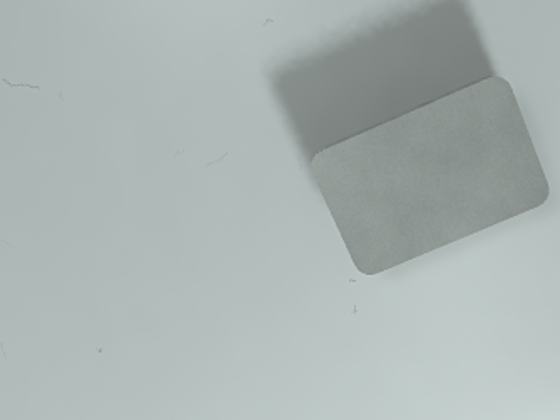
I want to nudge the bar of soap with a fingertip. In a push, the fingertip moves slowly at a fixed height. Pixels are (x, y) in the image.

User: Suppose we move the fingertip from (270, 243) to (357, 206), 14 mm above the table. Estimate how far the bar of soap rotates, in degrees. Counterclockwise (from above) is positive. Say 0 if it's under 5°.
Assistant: 0
